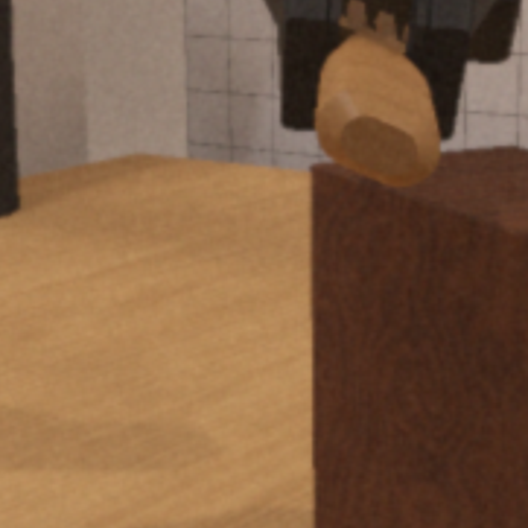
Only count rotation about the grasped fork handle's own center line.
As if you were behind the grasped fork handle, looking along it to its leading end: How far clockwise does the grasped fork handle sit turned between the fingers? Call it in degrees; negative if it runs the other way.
-20

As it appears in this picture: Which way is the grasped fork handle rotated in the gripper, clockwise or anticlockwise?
Clockwise

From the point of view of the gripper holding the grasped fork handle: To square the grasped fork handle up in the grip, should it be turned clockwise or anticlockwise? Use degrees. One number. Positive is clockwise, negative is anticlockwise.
+20
